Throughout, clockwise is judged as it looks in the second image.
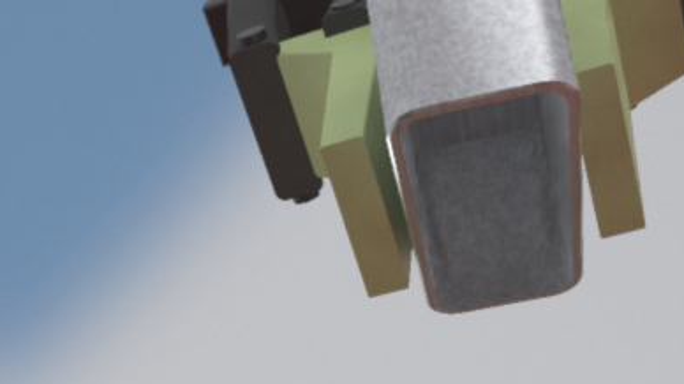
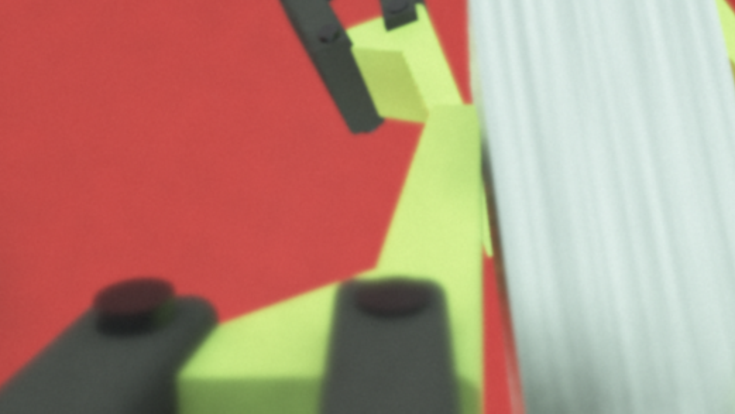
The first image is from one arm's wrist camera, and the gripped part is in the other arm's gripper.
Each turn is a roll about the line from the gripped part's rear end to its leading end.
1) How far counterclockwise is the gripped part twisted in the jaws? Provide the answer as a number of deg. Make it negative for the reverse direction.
7
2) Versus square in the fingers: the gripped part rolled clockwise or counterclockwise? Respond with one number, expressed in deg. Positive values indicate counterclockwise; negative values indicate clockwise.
7
